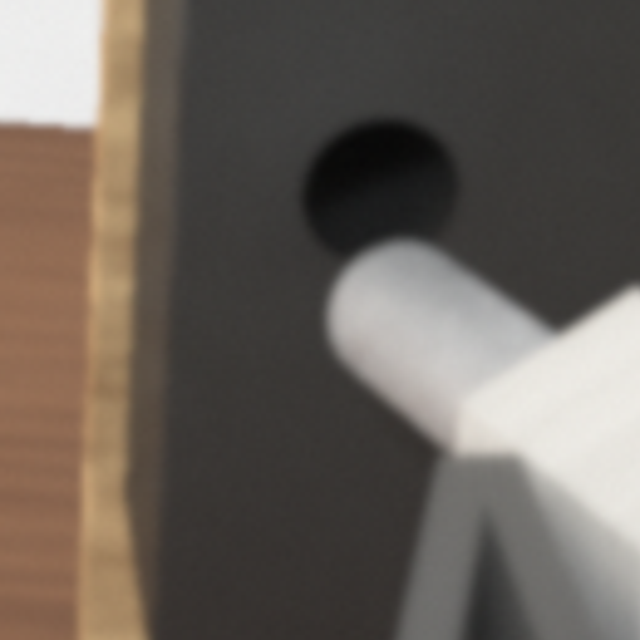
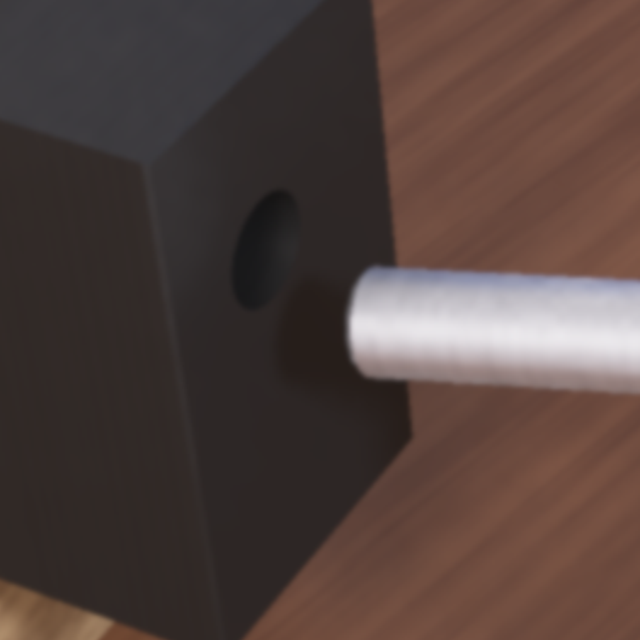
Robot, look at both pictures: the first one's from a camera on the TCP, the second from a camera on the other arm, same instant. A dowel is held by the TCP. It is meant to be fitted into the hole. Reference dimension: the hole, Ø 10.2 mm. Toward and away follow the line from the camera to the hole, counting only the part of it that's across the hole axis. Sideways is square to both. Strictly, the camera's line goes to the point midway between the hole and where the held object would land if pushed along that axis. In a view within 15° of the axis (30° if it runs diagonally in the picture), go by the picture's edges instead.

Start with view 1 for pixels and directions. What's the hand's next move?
Tilt the dowel's rear end 13.9 deg to the left and 2.5 deg away from the viewer, pivoting on its tip. Move the dowel 1.6 mm to the right and 4.1 mm toward the viewer. Then push it straight in.
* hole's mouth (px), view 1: (380, 192)
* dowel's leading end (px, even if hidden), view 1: (393, 309)
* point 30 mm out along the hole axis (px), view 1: (448, 387)
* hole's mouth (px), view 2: (266, 250)
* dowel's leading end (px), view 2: (364, 321)
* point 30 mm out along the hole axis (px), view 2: (595, 354)
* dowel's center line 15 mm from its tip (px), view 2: (539, 331)
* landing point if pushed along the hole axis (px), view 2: (272, 292)
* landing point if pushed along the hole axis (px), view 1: (375, 256)
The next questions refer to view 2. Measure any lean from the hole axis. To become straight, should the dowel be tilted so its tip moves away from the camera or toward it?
It should be tilted so its tip moves away from the camera.
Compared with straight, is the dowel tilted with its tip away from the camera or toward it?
It's tilted with its tip toward the camera.
